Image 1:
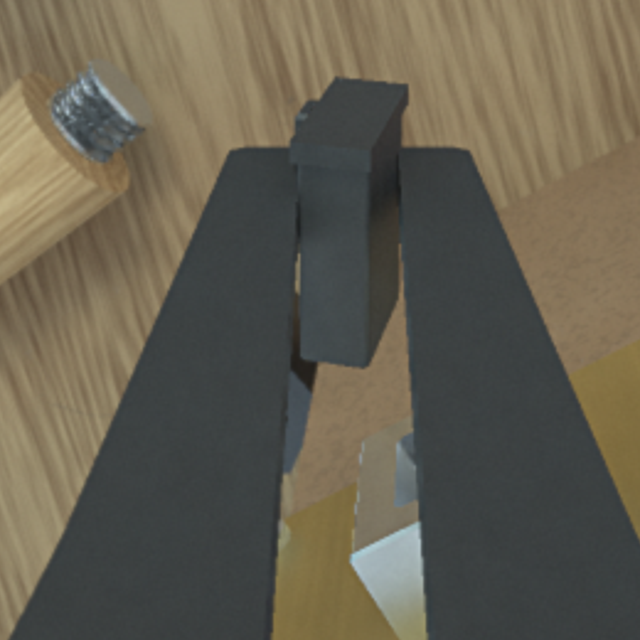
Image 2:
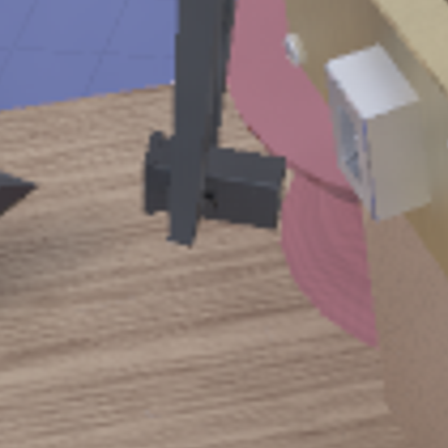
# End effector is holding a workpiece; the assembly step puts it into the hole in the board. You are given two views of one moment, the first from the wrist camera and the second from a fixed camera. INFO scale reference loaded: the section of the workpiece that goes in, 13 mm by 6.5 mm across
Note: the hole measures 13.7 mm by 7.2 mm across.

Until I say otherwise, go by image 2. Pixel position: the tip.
(281, 194)

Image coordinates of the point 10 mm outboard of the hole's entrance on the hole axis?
(292, 163)

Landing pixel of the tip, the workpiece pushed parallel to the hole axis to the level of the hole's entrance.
(354, 168)

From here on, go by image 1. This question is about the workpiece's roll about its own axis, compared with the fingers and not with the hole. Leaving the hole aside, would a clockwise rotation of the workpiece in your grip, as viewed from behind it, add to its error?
Yes

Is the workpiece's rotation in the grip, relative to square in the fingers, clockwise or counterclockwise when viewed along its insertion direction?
Clockwise

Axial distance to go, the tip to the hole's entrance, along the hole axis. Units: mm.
13 mm

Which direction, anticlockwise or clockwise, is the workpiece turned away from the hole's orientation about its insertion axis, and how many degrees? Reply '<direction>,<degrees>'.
clockwise,14.8

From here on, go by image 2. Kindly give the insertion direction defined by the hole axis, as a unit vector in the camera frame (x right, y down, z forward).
[0.93, -0.33, 0.15]

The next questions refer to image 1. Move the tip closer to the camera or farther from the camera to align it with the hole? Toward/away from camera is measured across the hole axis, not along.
Closer

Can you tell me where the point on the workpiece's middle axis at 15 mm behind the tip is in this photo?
(351, 186)

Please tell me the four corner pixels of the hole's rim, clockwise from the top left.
(397, 439), (461, 407), (465, 474), (393, 510)

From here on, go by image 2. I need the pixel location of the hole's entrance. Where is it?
(349, 143)

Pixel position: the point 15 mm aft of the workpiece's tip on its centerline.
(191, 179)

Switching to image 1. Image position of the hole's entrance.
(429, 456)

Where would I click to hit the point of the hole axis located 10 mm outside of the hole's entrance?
(375, 368)

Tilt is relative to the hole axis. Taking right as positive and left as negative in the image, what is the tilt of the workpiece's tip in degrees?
-26.2°

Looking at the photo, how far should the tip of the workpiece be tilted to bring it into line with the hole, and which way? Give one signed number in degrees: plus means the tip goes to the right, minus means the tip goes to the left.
26.2°

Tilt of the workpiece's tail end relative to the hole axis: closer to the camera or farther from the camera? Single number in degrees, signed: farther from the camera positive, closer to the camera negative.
-20.5

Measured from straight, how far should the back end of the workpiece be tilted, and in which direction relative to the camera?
20.5°, away from the camera

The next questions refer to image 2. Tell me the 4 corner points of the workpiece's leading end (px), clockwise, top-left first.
(287, 156), (282, 200), (276, 232), (280, 188)

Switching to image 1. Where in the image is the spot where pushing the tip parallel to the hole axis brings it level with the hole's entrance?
(419, 438)

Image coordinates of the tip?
(351, 327)

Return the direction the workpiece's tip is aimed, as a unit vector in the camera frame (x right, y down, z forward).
[0.00, 0.90, 0.43]

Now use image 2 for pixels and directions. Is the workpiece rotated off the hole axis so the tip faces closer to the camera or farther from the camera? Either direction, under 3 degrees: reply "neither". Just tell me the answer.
Closer

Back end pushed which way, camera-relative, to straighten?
Toward the camera.
